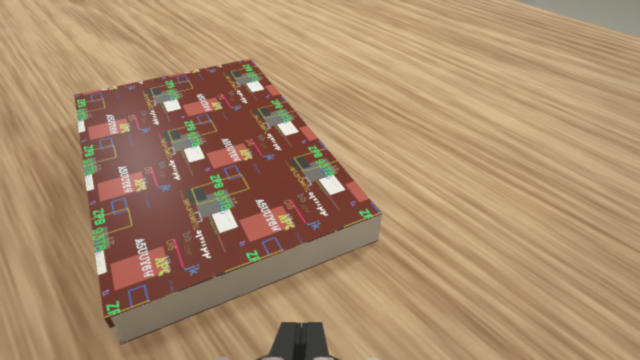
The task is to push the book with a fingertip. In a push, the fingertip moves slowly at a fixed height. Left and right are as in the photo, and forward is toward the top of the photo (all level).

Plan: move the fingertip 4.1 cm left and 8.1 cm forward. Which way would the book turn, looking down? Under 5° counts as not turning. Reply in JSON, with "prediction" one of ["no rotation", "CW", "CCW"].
{"prediction": "no rotation"}

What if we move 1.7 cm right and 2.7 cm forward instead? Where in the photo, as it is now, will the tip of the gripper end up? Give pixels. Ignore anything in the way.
[343, 289]

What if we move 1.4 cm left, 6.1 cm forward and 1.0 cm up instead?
[274, 216]

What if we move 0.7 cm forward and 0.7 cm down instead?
[302, 343]

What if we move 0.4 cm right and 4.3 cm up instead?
[310, 284]

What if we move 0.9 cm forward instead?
[302, 329]
